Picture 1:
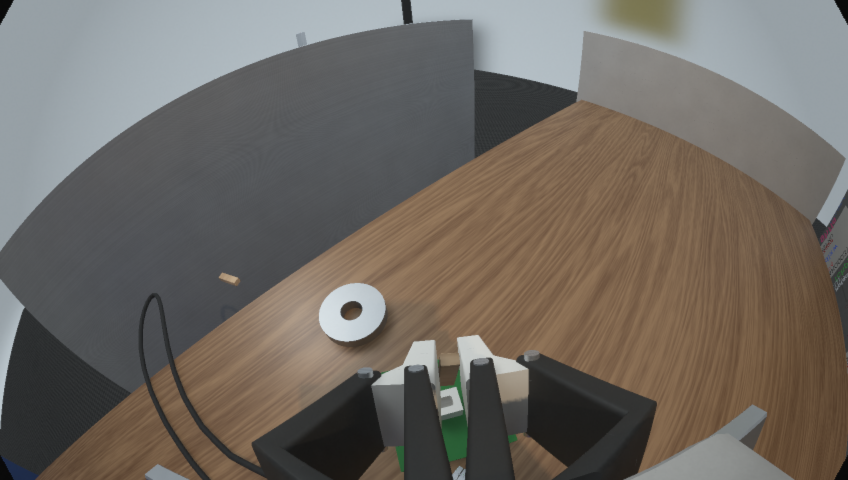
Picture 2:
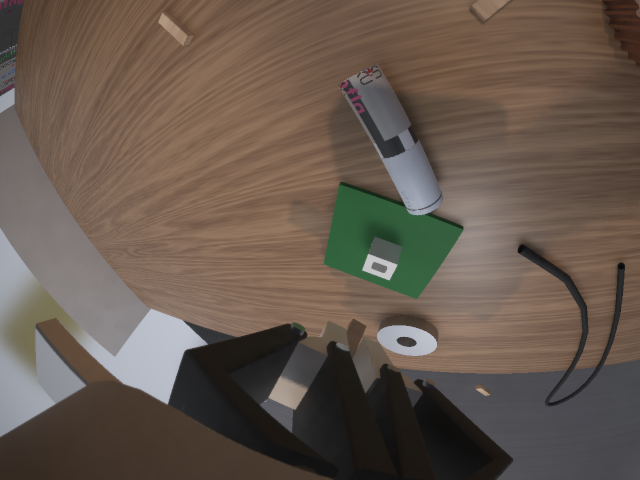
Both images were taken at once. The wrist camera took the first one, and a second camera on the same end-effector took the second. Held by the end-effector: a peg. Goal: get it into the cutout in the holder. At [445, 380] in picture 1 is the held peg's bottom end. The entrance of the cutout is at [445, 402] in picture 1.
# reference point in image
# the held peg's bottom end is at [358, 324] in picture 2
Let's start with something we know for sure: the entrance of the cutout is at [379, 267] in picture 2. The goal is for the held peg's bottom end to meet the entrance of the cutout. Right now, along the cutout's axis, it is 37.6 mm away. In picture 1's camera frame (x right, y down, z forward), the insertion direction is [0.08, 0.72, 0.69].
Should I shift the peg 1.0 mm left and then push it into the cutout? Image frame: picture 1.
No. Swing the peg's back end 4.4° left, pivoting on its tip. Twist it 10.4° counterclockwise, as seen from its back end. Then make that move, and push it straight in.
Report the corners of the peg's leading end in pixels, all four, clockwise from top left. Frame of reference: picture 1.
[436, 375], [453, 374], [454, 385], [437, 386]
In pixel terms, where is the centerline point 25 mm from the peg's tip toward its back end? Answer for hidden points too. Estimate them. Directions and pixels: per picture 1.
[449, 361]
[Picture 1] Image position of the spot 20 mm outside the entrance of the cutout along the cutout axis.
[444, 392]
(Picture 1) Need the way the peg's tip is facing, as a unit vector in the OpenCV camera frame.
[0.01, 0.70, 0.71]
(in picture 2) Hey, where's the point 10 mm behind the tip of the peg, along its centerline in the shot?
[350, 341]
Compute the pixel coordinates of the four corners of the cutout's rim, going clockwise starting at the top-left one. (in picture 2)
[373, 261], [388, 266], [384, 273], [370, 268]
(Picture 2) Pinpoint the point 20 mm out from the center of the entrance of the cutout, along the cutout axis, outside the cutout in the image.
[370, 295]
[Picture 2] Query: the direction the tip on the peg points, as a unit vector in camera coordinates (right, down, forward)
[0.42, -0.59, 0.69]
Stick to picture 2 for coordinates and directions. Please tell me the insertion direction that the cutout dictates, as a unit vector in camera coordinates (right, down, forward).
[0.37, -0.65, 0.67]
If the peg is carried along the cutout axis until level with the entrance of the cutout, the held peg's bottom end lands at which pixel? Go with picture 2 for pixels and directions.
[377, 267]
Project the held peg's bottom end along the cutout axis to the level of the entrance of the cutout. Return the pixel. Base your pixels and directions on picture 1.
[447, 401]
